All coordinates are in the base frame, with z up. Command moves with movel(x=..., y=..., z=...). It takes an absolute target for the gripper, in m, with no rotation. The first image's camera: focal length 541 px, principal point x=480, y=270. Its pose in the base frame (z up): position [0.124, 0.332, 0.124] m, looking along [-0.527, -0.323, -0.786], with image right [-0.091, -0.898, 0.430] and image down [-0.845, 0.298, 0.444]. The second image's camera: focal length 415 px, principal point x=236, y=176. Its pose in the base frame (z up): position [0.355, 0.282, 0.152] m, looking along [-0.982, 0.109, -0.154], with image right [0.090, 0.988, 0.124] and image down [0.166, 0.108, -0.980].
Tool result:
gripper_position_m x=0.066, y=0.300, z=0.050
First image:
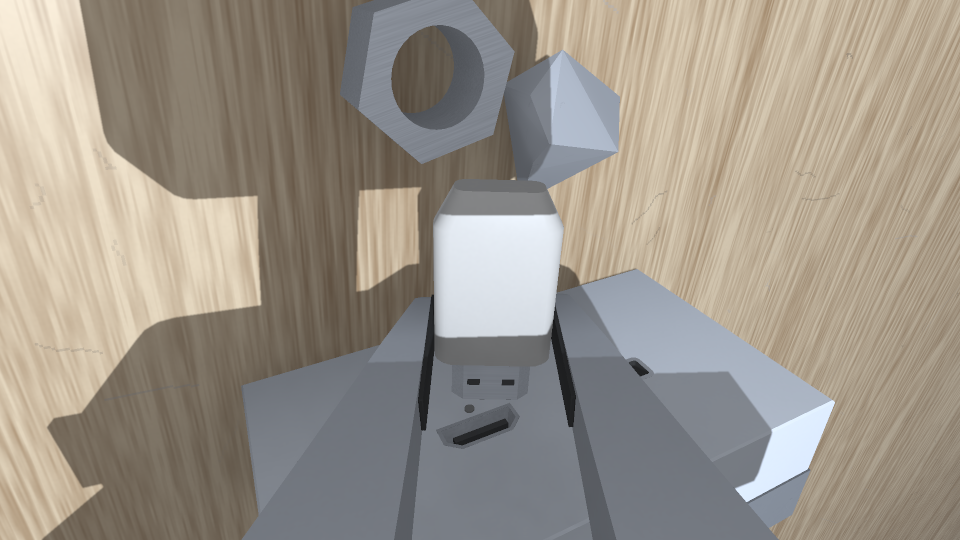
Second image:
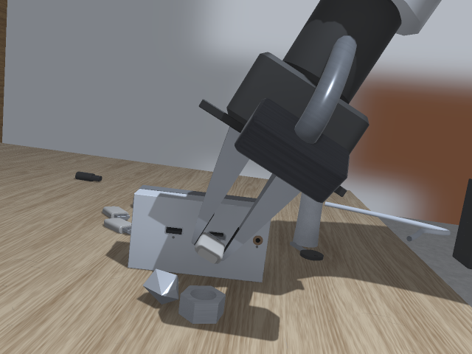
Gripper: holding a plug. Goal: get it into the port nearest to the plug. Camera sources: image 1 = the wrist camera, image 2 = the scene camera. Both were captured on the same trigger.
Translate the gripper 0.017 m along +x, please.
movel(x=0.083, y=0.300, z=0.050)
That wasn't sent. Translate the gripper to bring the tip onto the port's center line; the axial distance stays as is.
movel(x=0.066, y=0.302, z=0.050)
